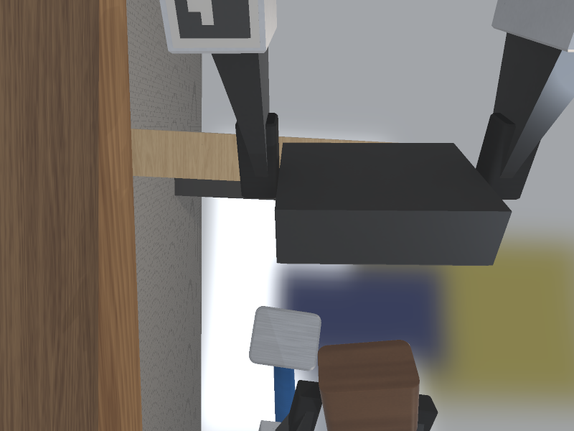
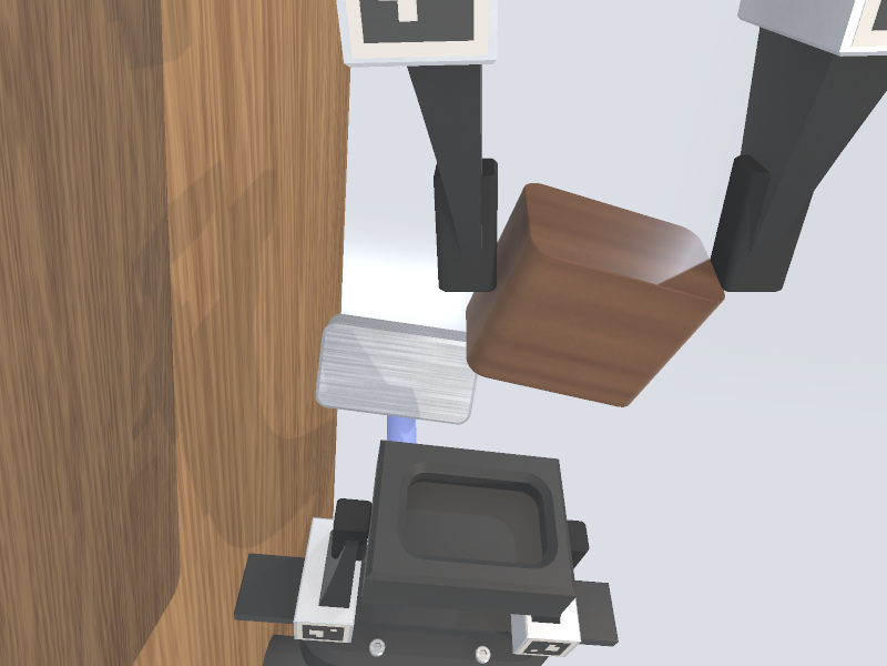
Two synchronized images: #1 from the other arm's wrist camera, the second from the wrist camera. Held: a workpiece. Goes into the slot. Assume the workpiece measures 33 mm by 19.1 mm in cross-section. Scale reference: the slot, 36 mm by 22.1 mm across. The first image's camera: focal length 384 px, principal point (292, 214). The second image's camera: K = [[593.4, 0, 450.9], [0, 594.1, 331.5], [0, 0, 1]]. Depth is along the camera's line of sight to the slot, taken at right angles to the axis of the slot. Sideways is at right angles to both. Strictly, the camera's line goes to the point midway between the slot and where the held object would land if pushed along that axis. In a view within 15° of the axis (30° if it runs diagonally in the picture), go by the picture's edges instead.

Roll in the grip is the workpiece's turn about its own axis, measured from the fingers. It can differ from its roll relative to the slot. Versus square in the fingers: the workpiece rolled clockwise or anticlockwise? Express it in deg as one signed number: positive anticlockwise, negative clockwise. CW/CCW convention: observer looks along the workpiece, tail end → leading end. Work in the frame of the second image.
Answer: 2
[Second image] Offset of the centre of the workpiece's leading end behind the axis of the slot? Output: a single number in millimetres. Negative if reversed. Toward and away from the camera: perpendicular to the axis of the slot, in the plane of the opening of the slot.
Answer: 5.1
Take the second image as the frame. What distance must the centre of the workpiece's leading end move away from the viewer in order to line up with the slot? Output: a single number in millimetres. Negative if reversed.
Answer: -5.1
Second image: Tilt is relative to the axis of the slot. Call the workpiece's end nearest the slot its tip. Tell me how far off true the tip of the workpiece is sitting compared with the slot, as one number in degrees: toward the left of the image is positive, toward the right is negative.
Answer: 8°
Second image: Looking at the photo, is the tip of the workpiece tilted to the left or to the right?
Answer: To the left.
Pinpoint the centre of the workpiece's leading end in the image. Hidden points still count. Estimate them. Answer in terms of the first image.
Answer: (365, 364)
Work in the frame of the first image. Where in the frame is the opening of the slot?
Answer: (375, 222)
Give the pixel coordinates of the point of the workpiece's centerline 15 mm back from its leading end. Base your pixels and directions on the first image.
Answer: (367, 390)
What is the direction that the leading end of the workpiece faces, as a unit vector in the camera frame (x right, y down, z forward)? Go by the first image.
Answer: [-0.15, -0.83, -0.54]
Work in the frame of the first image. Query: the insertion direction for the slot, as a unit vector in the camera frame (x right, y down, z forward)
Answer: [-0.01, -0.84, -0.54]
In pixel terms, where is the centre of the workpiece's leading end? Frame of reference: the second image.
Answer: (547, 353)
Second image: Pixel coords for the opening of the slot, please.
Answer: (478, 512)
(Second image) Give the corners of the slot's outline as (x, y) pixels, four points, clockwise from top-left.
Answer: (409, 466), (543, 480), (552, 562), (403, 549)
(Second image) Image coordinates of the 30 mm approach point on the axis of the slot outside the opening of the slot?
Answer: (506, 447)
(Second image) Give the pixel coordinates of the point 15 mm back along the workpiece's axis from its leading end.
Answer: (584, 298)
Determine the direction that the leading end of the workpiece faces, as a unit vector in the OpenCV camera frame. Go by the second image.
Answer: [-0.31, 0.66, 0.69]
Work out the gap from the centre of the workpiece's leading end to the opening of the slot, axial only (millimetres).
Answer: 55.6 mm
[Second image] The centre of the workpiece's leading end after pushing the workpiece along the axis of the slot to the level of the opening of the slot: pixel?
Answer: (485, 496)
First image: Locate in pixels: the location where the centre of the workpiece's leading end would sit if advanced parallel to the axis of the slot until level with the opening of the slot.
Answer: (385, 232)
